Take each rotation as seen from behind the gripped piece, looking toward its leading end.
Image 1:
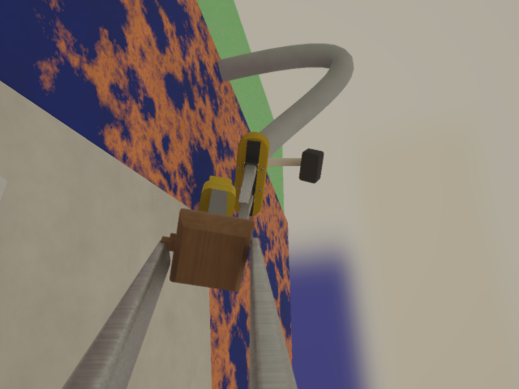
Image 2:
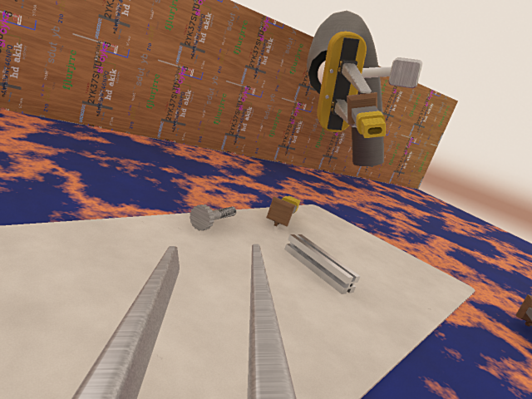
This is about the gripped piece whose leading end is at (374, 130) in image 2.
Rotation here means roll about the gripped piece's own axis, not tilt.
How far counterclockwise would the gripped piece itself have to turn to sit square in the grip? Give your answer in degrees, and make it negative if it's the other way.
13.1

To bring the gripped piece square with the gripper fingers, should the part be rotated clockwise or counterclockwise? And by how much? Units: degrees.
13.1 degrees counterclockwise
